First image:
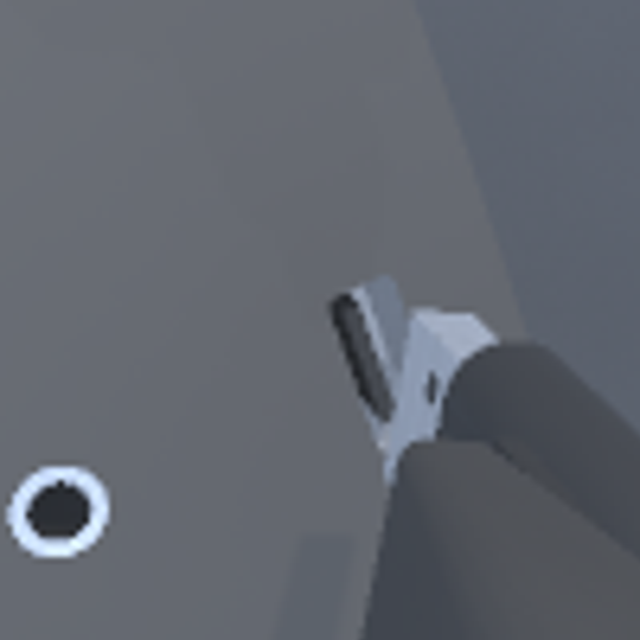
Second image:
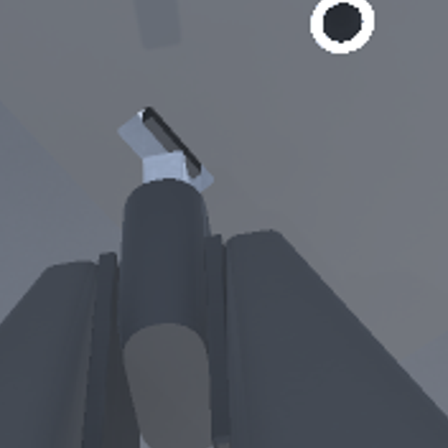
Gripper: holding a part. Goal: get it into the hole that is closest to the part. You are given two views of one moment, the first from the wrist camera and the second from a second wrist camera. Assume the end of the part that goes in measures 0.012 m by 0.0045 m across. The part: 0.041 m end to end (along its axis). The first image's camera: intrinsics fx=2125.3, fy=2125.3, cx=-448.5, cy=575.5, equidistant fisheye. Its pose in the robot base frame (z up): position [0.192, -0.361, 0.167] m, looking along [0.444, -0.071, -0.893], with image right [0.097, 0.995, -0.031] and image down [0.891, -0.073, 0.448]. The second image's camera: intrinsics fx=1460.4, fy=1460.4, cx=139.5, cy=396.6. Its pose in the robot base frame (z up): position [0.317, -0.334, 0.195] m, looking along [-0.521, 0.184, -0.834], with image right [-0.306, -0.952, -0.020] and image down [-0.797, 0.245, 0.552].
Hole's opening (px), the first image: (386, 364)
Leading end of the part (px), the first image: (427, 395)
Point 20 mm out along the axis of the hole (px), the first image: (485, 479)
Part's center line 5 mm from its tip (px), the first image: (452, 424)
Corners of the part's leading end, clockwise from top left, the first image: (411, 308), (472, 313), (441, 478), (381, 476)
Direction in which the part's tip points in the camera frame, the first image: [0.03, -0.45, 0.89]
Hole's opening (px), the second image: (166, 155)
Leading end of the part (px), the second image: (172, 200)
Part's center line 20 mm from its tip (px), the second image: (172, 284)
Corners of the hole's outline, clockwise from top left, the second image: (115, 130), (149, 104), (216, 180), (182, 205)
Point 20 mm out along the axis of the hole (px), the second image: (165, 231)
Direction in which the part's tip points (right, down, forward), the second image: [0.02, -0.55, 0.83]
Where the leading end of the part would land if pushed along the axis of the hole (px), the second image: (172, 165)
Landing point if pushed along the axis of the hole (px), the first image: (382, 345)

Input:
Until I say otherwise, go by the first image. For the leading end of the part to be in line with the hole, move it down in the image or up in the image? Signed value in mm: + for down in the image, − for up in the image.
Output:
+1.4

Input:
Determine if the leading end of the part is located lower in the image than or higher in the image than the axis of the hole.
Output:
Higher

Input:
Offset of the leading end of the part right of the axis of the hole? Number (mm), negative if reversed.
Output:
-0.5

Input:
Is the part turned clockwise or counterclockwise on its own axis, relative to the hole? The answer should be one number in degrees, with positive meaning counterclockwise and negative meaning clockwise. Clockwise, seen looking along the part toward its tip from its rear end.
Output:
-28.7

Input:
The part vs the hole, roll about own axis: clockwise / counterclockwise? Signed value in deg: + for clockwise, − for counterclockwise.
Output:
+28.7
